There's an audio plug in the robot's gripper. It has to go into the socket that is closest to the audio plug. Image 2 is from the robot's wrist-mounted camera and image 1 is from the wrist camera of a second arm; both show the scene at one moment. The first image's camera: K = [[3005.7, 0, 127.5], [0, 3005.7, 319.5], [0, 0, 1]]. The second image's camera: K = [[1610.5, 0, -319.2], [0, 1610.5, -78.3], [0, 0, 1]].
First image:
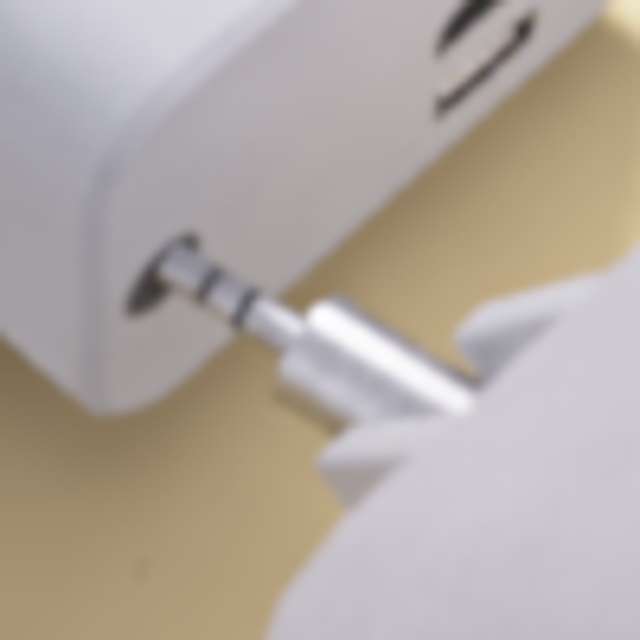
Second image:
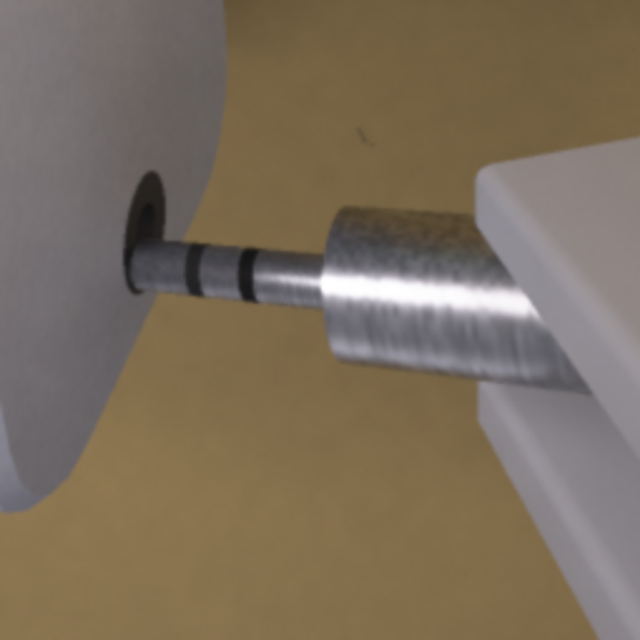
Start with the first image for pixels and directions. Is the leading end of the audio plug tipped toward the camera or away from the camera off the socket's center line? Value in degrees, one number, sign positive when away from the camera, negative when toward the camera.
-3
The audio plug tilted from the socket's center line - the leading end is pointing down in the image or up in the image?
down
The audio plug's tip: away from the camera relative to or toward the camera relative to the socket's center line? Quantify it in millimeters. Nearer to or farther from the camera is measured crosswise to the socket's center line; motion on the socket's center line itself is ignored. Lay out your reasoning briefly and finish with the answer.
The first image: leading end at (165, 258), socket at (162, 275)
The second image: leading end at (134, 263), socket at (144, 232)
Let g be the gap along the axis, d the offset away from the first image's camera, and s the offset downward in the first image
s ≈ -1.2 mm
In the first image it looks -0.7 mm out along the axis: 0.93 g + 0.36 d = -0.7
In the second image it looks 2.2 mm across the axis (down is positive): -0.92 d + 0.39 s = 2.2
Solving: g = 0.4 mm, d = -2.9 mm
=> toward, 2.9 mm
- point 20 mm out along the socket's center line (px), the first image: (344, 430)
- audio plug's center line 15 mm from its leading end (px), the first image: (319, 355)
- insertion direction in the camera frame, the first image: [-0.71, -0.61, 0.36]
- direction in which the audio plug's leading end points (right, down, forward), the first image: [-0.80, -0.51, 0.31]
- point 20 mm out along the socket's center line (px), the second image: (458, 291)
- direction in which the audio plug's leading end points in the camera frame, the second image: [-0.78, 0.04, 0.63]
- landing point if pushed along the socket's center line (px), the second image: (130, 262)
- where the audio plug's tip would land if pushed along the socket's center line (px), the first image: (162, 255)
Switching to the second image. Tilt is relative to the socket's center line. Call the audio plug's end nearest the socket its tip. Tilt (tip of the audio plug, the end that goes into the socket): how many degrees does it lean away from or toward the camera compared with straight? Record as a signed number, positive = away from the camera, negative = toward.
6°
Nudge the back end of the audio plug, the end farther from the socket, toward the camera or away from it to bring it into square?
Away from it
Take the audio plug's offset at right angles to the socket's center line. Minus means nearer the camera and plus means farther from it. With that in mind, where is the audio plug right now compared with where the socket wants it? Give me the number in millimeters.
-2.2 mm
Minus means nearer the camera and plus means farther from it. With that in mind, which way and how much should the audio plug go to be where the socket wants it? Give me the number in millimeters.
+2.2 mm
